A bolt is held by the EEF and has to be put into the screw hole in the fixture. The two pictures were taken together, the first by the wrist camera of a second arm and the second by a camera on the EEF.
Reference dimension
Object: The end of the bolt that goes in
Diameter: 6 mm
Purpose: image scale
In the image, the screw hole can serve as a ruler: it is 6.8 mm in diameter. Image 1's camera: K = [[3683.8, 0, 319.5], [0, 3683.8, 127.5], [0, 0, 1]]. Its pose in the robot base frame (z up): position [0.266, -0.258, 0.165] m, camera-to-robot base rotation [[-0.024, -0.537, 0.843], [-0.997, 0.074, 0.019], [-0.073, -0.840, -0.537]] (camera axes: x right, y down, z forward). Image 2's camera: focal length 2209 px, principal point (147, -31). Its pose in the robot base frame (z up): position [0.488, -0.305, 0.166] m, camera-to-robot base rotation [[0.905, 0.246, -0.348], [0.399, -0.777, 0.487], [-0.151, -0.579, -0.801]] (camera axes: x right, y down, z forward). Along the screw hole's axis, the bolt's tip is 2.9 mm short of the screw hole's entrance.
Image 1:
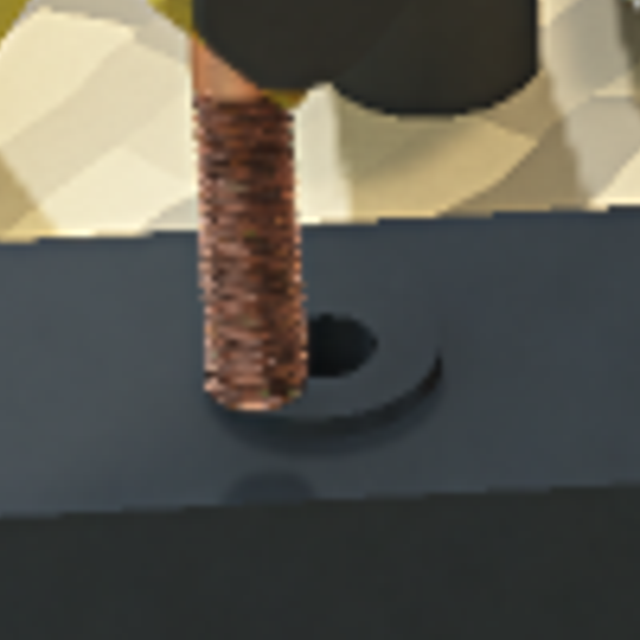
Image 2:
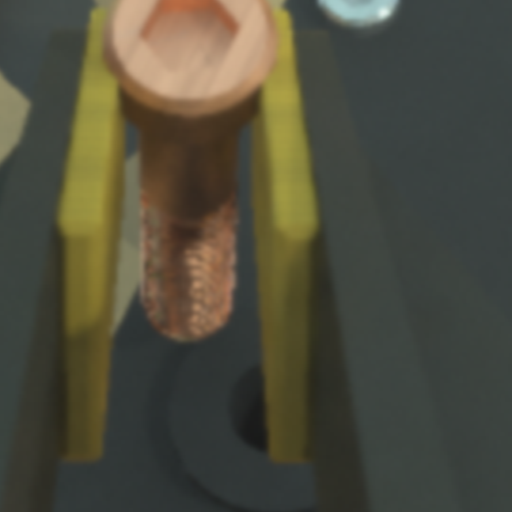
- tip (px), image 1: (258, 388)
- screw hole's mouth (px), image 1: (322, 346)
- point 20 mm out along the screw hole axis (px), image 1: (298, 73)
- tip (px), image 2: (187, 301)
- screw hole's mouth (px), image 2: (278, 406)
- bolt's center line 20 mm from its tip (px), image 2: (188, 175)
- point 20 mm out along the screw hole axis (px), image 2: (243, 263)
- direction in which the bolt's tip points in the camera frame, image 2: [0.01, 0.50, 0.86]
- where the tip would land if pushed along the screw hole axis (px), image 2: (193, 320)
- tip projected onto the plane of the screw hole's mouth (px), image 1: (262, 427)
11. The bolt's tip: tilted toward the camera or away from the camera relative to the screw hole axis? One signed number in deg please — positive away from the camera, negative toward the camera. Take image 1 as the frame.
-9
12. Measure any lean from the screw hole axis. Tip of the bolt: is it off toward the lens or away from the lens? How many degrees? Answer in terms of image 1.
Toward the lens, 9°
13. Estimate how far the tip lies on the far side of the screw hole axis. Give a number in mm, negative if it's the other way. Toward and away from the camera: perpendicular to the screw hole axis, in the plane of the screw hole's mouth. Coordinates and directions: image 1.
-7.7
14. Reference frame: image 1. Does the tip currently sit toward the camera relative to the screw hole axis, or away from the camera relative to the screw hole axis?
toward
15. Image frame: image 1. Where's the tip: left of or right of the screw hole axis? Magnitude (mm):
4.2 mm left
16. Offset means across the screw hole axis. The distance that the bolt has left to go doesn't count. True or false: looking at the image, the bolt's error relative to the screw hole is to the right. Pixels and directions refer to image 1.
False
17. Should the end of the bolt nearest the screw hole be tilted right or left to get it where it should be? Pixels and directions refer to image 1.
right
